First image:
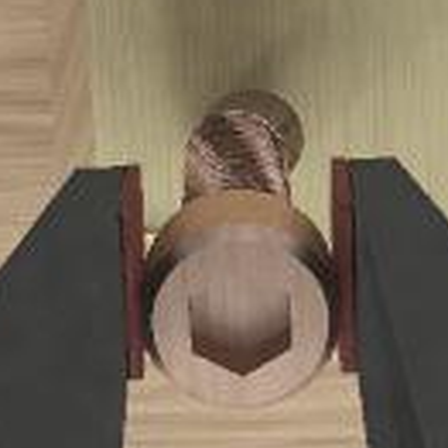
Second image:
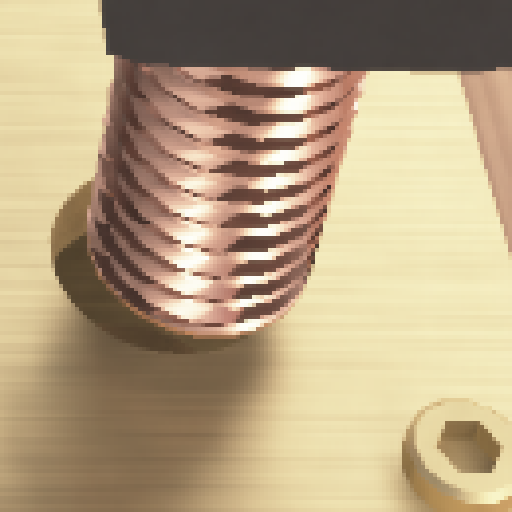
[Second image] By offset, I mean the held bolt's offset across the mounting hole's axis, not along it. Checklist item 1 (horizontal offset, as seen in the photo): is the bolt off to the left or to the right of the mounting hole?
Right
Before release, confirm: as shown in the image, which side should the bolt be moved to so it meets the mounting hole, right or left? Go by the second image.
Left
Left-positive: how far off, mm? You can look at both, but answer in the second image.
-1.4 mm
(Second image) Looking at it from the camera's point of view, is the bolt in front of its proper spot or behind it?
front
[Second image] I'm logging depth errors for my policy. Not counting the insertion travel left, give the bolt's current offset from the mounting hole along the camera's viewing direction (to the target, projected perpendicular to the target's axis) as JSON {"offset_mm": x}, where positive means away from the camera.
{"offset_mm": -1.6}
